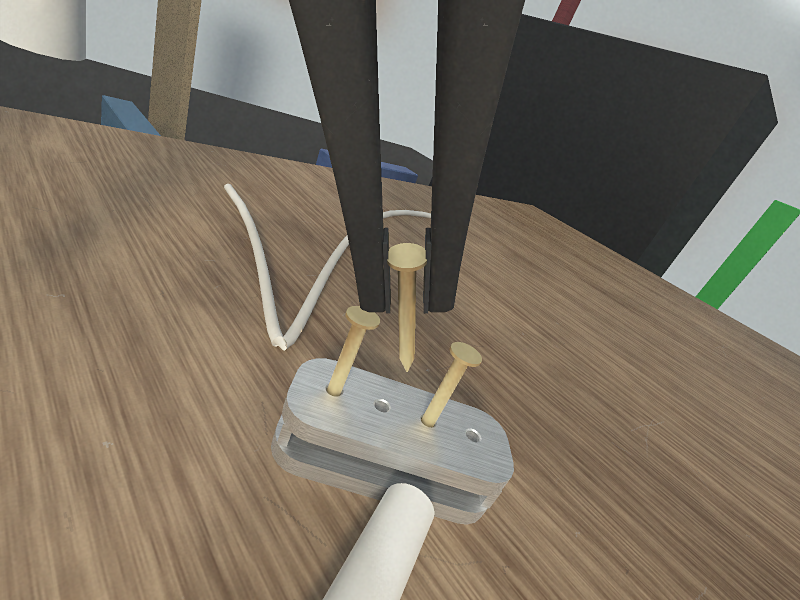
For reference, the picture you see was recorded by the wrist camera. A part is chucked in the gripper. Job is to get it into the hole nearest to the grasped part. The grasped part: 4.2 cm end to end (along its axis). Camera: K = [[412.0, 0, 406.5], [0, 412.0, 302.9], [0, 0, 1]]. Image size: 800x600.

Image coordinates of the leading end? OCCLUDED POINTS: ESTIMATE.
(407, 371)
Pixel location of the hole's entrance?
(382, 405)
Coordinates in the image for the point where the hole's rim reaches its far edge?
(384, 400)
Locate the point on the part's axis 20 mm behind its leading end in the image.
(407, 323)
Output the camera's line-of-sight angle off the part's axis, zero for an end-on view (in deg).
37.8
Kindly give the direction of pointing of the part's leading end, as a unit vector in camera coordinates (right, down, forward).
[0.00, 0.73, 0.68]
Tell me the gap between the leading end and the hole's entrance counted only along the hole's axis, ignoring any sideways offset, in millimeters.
14.3
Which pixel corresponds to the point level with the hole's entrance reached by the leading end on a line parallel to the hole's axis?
(390, 405)
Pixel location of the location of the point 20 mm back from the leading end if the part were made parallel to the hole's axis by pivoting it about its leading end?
(433, 316)
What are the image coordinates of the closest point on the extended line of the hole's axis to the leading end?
(398, 370)
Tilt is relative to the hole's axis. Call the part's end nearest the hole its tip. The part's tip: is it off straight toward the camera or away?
Away, by 20.0°.
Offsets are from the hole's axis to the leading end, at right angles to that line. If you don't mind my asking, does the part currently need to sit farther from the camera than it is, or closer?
closer
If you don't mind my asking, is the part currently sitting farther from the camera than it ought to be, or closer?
farther
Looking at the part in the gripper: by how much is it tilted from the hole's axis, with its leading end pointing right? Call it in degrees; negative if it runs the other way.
+16.0
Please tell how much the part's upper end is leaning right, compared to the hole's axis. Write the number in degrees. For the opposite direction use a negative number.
-16.0
